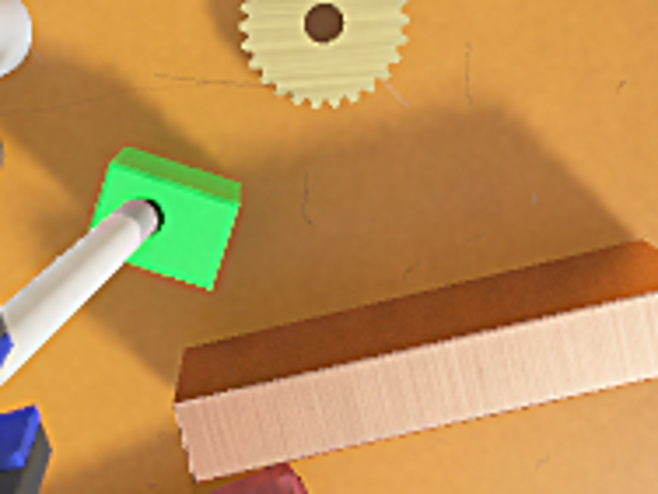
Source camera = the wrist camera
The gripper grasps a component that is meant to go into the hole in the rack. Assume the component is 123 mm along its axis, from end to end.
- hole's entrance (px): (143, 217)
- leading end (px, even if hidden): (138, 217)
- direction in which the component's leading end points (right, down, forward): [0.26, -0.29, 0.92]
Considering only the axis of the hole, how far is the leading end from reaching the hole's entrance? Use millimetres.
Unclear when looking along the axis: probably 5 to 32 mm. A side view would help.
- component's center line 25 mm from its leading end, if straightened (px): (125, 238)
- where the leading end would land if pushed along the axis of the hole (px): (146, 203)
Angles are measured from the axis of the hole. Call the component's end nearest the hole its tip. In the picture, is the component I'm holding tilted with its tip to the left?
No
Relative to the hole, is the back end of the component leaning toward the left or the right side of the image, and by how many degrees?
Toward the left side, 12 degrees
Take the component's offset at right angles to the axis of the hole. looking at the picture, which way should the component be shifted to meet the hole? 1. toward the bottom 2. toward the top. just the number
1
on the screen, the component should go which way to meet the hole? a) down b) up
a
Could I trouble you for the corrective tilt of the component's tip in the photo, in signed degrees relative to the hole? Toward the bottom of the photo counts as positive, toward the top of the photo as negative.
+8°
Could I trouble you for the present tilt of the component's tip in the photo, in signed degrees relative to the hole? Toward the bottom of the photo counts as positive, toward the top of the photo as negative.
-8°
